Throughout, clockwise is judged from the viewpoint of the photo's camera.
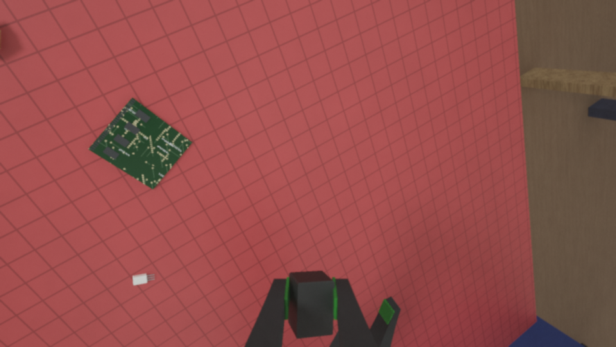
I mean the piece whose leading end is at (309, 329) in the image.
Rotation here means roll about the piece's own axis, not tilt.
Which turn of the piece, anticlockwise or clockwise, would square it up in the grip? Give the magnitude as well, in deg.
16° clockwise
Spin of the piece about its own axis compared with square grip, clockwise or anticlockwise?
anticlockwise
